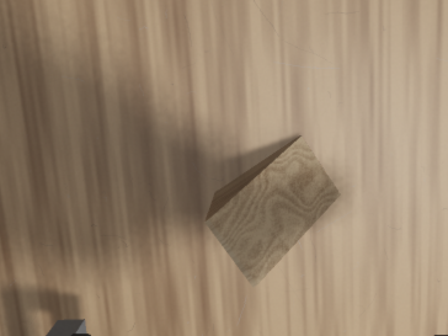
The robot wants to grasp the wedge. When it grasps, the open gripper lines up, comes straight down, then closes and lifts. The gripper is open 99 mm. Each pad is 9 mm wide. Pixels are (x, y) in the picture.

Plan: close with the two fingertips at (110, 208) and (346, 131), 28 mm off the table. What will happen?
The fingers miss it, and close on air.
